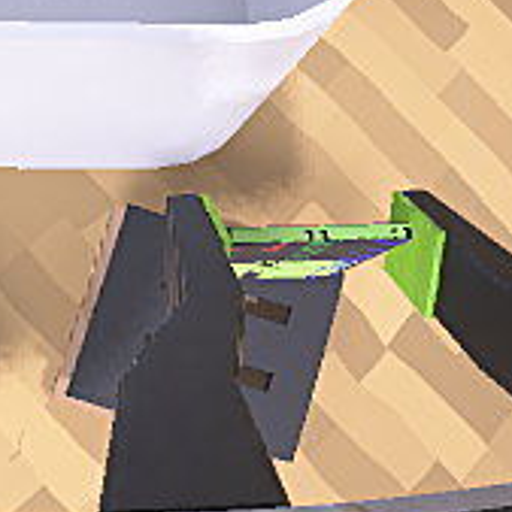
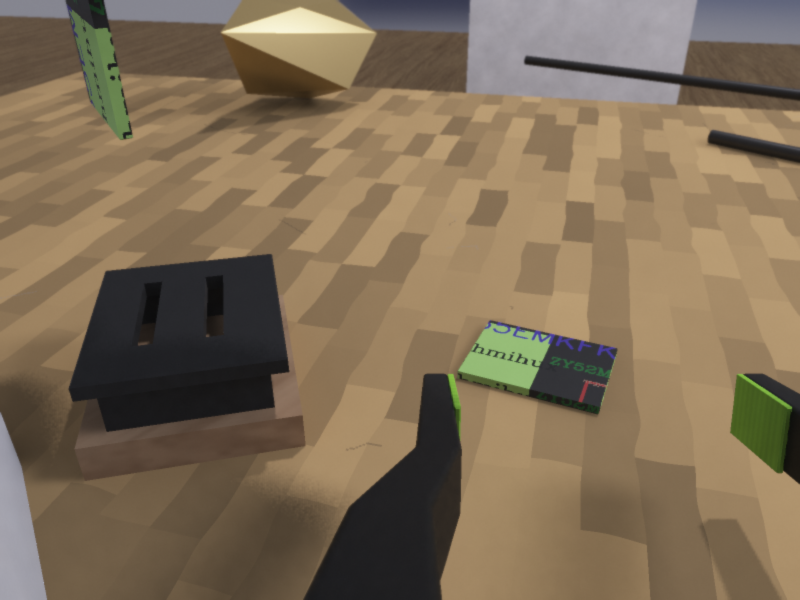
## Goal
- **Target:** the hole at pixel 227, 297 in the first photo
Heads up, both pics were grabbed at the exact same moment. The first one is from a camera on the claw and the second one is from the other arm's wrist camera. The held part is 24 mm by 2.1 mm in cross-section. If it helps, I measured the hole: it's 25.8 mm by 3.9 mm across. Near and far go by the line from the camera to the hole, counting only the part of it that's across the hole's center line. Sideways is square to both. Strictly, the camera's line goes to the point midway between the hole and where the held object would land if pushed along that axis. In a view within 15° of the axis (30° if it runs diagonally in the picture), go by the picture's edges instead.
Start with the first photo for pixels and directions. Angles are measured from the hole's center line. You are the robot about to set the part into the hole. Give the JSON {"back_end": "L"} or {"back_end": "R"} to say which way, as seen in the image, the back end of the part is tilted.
{"back_end": "L"}

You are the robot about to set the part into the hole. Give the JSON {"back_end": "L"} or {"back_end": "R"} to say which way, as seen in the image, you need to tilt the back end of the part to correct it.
{"back_end": "R"}

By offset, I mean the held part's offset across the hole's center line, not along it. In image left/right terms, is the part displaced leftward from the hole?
Yes

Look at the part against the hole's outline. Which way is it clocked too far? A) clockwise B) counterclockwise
B
